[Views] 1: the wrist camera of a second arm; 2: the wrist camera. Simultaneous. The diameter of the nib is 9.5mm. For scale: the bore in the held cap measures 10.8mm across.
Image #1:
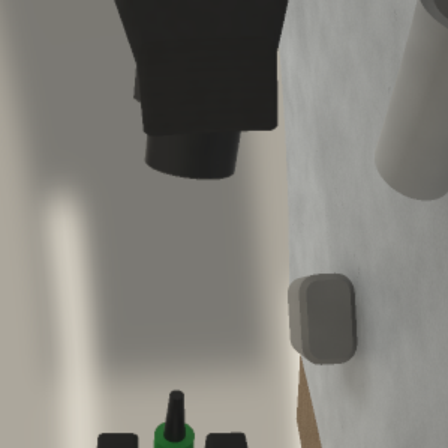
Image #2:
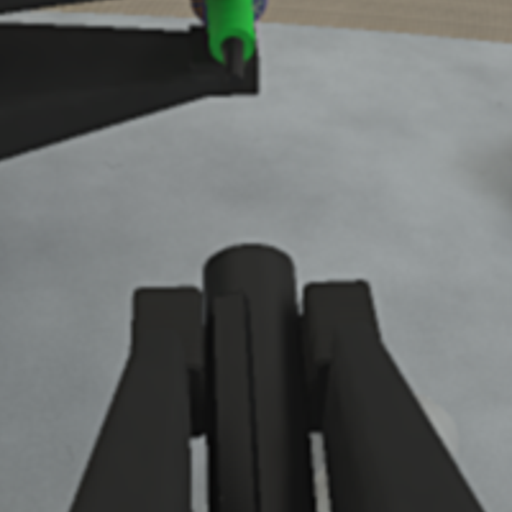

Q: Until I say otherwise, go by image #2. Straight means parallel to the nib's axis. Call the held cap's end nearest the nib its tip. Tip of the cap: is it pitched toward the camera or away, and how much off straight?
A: Toward, 5°
